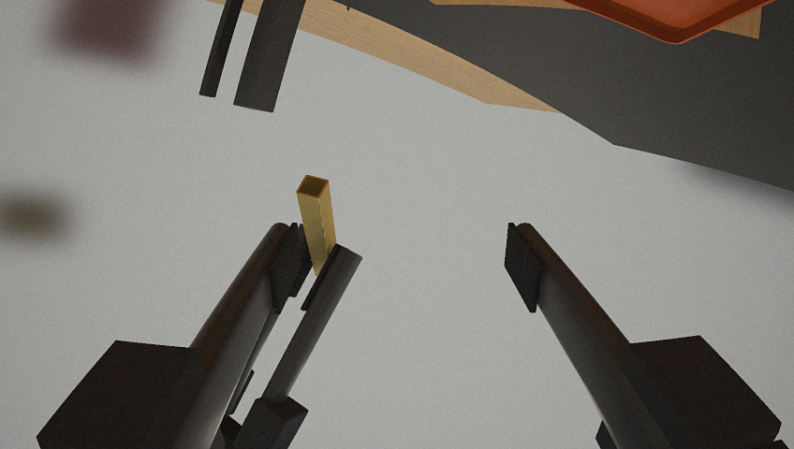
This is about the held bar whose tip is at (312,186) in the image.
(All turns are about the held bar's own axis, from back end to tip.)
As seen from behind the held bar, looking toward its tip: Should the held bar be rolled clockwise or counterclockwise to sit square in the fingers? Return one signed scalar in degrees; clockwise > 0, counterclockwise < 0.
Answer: -14
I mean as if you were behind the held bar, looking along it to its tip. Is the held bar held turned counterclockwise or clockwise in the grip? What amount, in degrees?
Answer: 14 degrees clockwise
